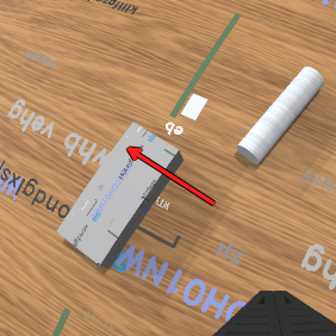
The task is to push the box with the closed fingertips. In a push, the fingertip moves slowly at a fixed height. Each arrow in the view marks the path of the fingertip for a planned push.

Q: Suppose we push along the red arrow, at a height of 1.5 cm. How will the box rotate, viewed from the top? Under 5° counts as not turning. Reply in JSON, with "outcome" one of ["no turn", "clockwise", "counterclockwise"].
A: {"outcome": "counterclockwise"}
